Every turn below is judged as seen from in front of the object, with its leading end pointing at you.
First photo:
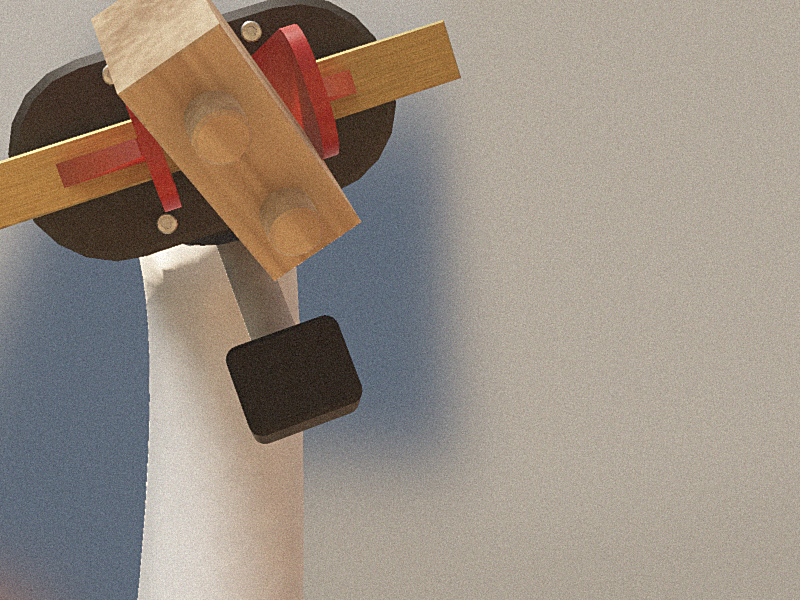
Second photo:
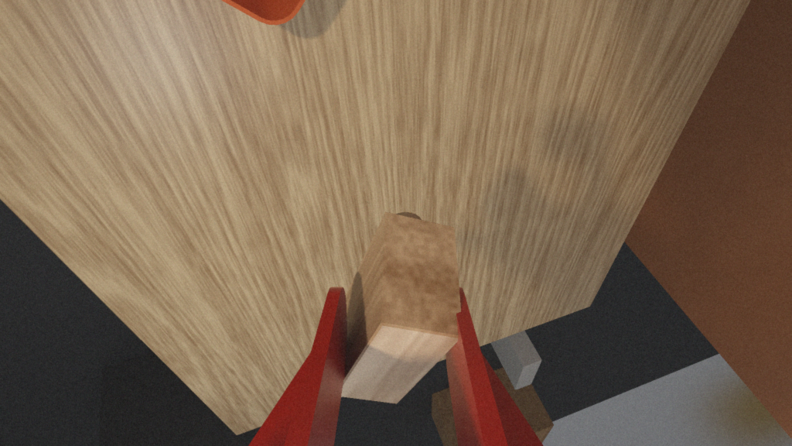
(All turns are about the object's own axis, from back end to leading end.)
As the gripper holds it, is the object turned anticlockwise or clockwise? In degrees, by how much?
18.2° anticlockwise

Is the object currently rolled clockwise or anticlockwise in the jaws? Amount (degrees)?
18.2° anticlockwise
